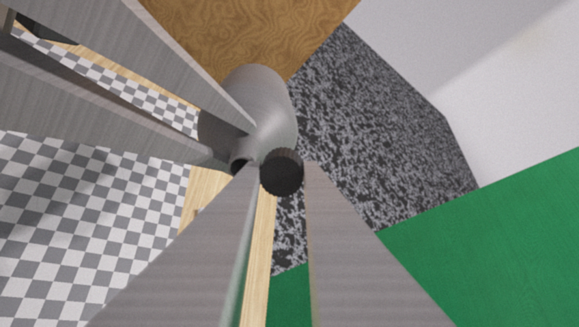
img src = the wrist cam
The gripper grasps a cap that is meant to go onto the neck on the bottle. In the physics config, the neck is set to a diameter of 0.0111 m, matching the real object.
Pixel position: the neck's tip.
(241, 168)

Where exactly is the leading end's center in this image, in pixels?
(283, 166)

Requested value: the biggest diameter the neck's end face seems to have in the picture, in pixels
28

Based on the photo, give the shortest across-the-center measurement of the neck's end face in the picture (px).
24

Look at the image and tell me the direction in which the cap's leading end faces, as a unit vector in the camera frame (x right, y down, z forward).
[0.04, -0.33, 0.94]

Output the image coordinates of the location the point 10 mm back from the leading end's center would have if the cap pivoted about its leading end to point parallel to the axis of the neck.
(284, 178)

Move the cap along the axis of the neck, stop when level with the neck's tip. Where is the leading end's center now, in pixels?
(283, 164)

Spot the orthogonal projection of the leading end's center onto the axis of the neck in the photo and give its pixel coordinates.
(241, 170)

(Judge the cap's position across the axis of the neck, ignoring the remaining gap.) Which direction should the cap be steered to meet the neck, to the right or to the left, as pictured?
It should be steered to the left.

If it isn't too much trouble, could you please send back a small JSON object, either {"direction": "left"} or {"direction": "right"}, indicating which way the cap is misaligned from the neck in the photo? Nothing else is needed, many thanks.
{"direction": "right"}

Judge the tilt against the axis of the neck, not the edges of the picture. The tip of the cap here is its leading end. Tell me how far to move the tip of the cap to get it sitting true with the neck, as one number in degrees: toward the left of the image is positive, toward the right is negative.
7°

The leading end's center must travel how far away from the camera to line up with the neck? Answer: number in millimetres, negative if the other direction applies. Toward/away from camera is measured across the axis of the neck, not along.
2

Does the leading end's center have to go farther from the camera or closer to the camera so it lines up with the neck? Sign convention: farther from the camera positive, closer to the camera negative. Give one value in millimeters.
2

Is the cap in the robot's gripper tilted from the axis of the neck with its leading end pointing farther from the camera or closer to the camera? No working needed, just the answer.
farther
